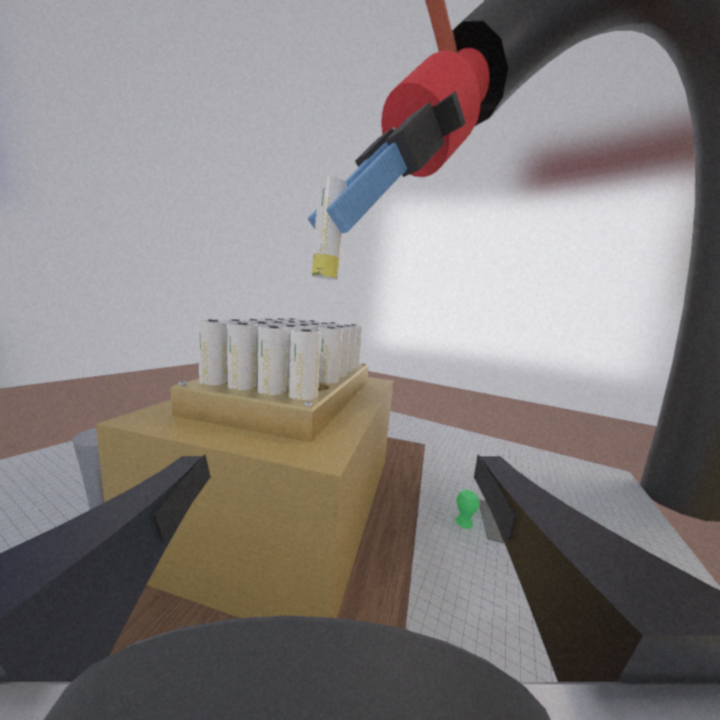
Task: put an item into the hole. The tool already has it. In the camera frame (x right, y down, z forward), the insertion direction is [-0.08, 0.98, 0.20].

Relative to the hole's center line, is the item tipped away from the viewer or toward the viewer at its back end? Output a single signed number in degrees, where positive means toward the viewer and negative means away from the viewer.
-2
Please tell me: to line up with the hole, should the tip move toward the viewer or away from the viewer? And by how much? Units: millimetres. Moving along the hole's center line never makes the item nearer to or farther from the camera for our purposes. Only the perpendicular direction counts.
Unclear from this view: somewhere between 12.0 mm toward and 1.0 mm away. I'd look again from closer, or from another side.
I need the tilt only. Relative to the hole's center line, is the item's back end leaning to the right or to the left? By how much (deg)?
Right, 2°
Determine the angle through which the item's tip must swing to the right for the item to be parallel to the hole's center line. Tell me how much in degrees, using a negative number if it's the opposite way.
2
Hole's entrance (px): (316, 387)
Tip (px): (324, 277)
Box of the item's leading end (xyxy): [311, 275, 337, 280]
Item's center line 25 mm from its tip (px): (327, 244)
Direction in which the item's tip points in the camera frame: [-0.12, 0.98, 0.16]
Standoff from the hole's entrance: 88.8 mm
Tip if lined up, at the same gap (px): (322, 277)
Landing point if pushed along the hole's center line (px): (318, 385)
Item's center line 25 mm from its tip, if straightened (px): (326, 244)
